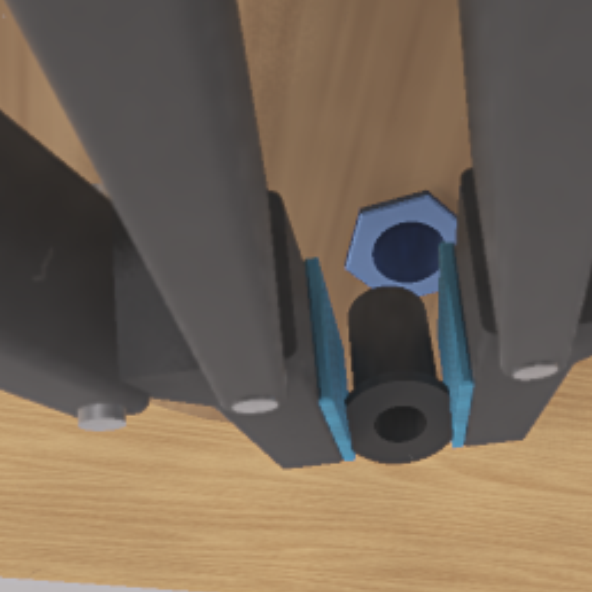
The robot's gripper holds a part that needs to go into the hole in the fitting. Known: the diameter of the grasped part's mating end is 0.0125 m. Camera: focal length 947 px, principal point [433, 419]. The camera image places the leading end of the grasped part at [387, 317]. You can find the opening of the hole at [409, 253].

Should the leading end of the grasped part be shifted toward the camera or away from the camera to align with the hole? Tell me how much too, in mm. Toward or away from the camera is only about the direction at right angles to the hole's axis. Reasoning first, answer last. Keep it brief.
Tip at [387, 317], hole at [409, 253]
Gap along the axis ≈ 24.4 mm
Pushed straight in, it lands at [375, 228]
Its miss has a component of 29.0 px toward the camera
Scale that way ≈ 4.69 px/mm
Offset = 29.0 / 4.69 = 6.2 mm
Answer: 6.2 mm away
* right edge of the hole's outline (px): [446, 247]
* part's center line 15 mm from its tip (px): [395, 382]
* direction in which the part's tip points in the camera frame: [-0.11, -0.71, 0.69]
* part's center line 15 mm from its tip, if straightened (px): [395, 381]
